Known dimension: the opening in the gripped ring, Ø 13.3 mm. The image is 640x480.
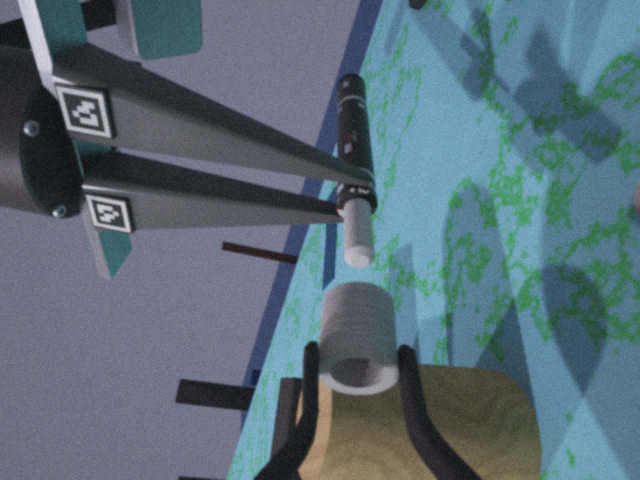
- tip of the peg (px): (360, 261)
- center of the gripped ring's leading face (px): (358, 304)
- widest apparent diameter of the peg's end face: 18 px
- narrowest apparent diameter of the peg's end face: 13 px
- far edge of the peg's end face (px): (360, 267)
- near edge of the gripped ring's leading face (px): (356, 280)
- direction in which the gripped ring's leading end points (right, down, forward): [0.08, -0.66, 0.75]
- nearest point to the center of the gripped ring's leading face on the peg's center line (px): (362, 308)
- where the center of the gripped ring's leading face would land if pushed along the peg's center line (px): (356, 257)

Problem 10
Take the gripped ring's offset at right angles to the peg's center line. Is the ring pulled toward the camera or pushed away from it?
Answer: pulled

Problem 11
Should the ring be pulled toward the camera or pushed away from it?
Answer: pushed

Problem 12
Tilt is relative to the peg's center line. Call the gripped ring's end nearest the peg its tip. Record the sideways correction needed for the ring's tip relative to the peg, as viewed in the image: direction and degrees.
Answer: Left, 2°

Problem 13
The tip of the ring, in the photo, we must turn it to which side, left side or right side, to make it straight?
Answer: left

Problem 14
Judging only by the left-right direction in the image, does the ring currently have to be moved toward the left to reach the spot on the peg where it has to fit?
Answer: No

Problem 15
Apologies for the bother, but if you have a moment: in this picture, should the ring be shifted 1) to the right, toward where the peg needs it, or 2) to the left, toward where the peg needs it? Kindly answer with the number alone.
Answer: 1
